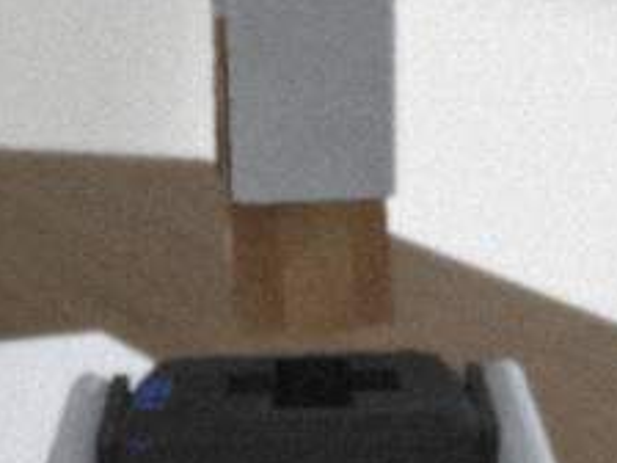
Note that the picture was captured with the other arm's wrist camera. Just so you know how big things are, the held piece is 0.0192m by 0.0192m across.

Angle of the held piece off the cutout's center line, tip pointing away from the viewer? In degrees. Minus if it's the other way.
-7

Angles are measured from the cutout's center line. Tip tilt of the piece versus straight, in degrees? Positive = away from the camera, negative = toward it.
-7°

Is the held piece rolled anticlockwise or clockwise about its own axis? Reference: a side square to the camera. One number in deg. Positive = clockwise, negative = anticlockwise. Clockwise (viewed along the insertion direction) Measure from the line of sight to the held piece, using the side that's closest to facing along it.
-8

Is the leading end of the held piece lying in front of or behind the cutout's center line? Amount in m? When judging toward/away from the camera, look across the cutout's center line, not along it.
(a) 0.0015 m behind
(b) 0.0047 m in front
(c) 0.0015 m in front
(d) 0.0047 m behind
d

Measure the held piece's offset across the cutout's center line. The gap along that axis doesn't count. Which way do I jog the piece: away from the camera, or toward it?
toward

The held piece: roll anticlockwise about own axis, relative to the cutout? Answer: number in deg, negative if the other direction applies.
7
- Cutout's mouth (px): (312, 381)
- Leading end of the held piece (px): (312, 326)
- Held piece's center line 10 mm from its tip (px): (307, 246)
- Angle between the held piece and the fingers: 7°
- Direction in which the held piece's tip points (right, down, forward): [0.06, 1.00, 0.03]
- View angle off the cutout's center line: 74°
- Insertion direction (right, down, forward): [0.01, 0.99, 0.15]
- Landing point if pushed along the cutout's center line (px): (313, 370)
